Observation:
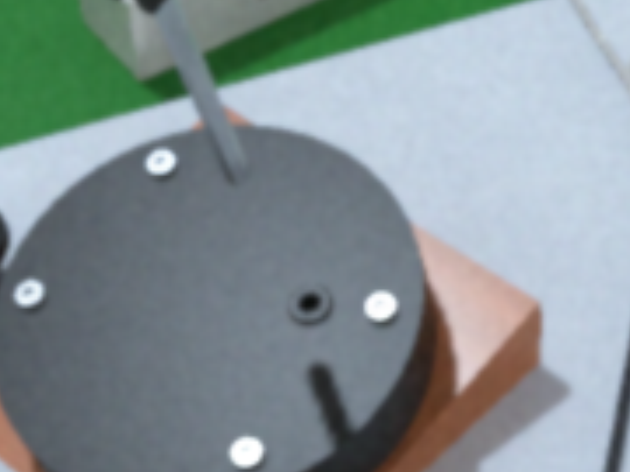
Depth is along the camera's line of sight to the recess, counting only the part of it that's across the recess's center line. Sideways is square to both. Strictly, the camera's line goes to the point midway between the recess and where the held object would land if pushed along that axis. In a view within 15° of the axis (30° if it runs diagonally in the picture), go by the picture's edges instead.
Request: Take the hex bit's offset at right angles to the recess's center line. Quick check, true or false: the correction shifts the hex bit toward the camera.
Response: True
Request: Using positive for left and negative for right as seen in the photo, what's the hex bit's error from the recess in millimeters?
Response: +3.3 mm
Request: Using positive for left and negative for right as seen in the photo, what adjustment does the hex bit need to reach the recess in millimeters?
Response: -3.3 mm
